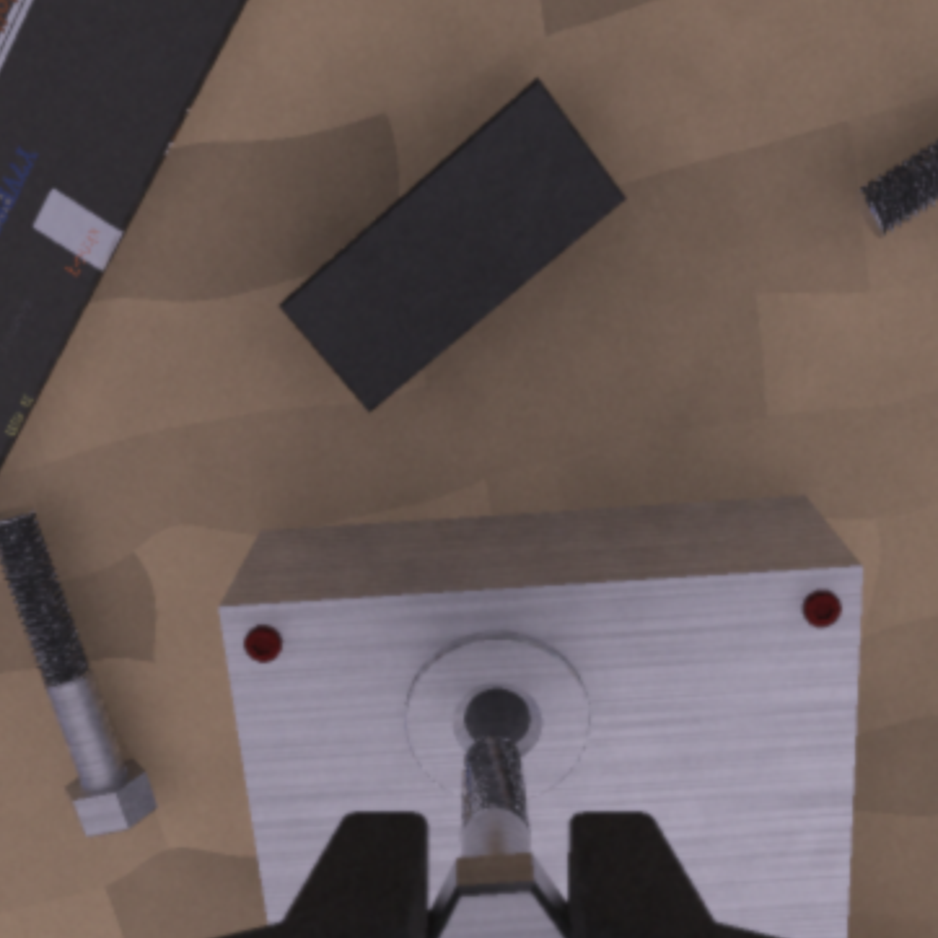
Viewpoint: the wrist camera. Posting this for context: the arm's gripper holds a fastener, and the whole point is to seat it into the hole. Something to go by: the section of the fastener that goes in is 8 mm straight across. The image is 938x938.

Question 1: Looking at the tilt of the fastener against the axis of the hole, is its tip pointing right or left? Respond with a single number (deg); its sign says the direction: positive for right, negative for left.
-1

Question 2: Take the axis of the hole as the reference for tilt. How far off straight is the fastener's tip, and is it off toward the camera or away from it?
9°, away from the camera

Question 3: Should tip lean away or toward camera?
toward

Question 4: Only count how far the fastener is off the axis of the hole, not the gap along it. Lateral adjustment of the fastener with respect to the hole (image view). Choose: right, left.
Right

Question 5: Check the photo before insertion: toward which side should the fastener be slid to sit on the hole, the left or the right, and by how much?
The right, 0.7 mm
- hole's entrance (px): (497, 723)
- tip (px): (492, 763)
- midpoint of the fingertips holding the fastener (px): (498, 886)
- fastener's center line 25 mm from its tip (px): (495, 832)
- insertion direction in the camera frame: [0.00, -0.39, 0.92]
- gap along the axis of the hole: 11.5 mm
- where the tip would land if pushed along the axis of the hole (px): (492, 726)
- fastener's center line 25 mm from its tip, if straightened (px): (493, 862)
